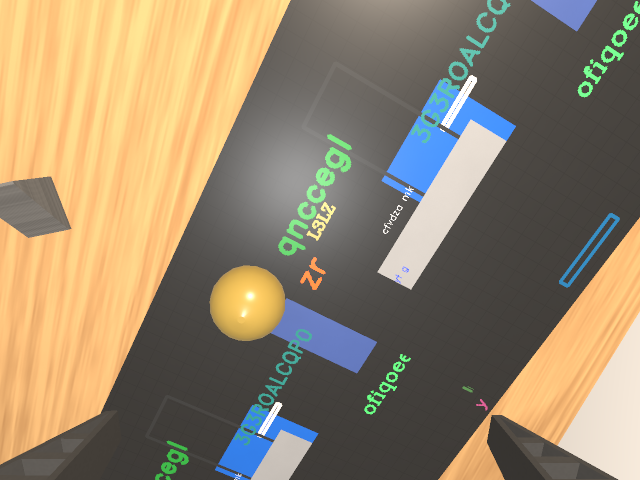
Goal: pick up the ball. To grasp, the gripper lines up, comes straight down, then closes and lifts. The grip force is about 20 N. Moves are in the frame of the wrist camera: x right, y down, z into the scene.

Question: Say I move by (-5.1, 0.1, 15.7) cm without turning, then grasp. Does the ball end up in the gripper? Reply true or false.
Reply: false
